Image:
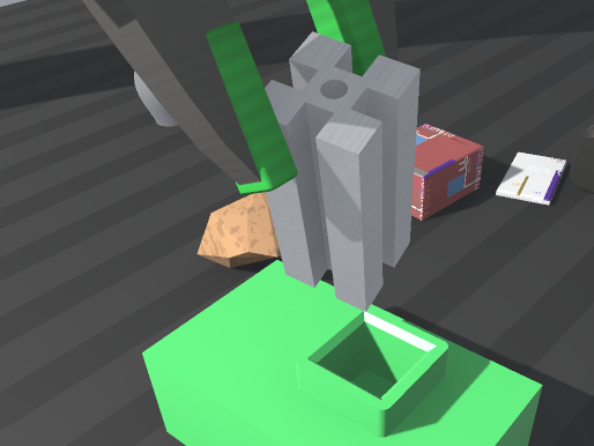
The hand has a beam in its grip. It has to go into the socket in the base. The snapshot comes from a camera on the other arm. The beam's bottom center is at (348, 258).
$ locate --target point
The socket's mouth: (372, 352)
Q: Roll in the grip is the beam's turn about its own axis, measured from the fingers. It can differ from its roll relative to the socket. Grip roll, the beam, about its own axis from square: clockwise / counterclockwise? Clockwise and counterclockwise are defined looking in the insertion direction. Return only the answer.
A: counterclockwise
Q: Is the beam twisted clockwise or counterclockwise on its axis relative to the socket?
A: counterclockwise
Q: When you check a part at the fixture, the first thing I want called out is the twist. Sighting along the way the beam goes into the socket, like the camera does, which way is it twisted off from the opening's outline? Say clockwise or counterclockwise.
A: counterclockwise
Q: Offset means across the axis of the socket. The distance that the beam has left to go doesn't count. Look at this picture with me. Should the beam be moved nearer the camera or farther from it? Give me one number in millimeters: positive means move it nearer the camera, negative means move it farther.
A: -4.7 mm
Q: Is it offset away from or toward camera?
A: Toward
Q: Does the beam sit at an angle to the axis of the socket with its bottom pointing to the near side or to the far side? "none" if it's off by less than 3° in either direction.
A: far side
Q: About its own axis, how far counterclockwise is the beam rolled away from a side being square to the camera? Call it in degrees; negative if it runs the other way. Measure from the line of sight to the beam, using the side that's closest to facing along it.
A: -34
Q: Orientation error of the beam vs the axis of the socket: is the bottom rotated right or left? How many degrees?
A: right, 1°
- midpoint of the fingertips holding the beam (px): (327, 151)
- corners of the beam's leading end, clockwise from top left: (331, 209), (409, 242), (366, 312), (285, 274)
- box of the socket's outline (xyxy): [316, 316, 427, 393]
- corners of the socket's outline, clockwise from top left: (316, 357), (364, 316), (427, 346), (380, 393)
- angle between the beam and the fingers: 39°
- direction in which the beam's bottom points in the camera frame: [0.05, 0.47, 0.88]
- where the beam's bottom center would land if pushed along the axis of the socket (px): (351, 365)
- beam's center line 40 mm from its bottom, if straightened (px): (342, 75)
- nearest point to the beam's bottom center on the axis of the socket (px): (372, 245)
